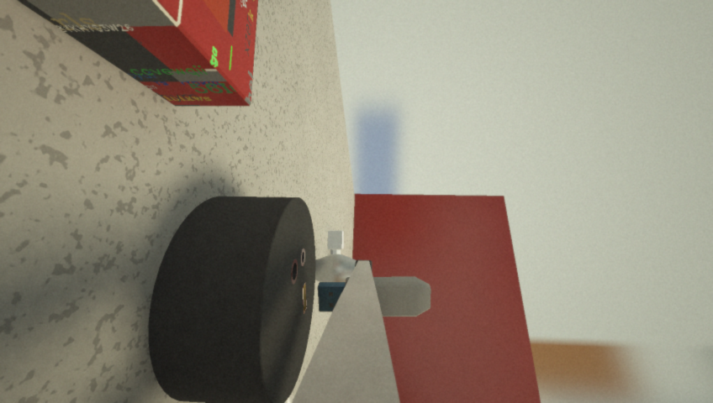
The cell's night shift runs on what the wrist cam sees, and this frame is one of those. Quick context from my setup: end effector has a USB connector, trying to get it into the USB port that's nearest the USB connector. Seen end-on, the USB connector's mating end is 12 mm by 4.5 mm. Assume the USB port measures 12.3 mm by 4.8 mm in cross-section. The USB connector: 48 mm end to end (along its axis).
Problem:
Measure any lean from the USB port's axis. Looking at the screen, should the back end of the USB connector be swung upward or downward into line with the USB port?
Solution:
downward
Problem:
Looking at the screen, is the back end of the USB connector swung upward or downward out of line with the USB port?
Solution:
upward
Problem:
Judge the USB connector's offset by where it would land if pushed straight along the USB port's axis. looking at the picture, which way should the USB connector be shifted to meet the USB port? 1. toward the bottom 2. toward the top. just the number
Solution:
1
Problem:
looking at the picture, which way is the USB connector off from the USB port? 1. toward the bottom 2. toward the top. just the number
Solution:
2
